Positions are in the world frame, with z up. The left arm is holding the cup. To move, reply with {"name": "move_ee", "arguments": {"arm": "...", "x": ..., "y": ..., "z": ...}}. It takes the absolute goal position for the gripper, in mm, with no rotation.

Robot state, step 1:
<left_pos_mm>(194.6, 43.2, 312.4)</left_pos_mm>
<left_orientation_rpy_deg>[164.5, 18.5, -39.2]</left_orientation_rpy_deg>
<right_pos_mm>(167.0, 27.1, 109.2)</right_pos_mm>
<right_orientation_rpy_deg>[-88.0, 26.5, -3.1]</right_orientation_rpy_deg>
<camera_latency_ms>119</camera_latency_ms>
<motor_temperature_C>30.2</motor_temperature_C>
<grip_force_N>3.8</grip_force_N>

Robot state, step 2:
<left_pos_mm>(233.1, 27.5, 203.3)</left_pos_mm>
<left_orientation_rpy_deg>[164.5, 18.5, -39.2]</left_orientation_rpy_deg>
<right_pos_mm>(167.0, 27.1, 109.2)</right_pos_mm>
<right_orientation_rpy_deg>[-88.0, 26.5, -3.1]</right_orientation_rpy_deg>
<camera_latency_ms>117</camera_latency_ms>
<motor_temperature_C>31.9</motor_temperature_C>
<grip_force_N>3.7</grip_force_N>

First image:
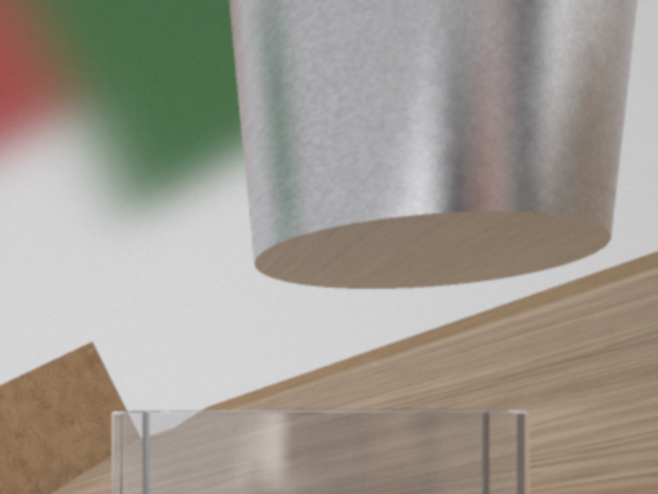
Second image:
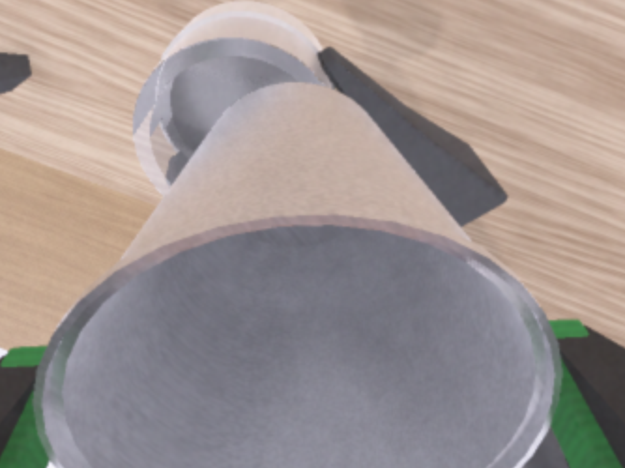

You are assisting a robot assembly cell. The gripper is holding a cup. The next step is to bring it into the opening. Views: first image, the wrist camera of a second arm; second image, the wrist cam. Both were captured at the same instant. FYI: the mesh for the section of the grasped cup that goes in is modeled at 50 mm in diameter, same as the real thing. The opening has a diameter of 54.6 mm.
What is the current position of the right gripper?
(167.0, 27.1, 109.2)

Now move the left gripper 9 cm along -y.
{"name": "move_ee", "arguments": {"arm": "left", "x": 233.1, "y": -62.5, "z": 203.3}}
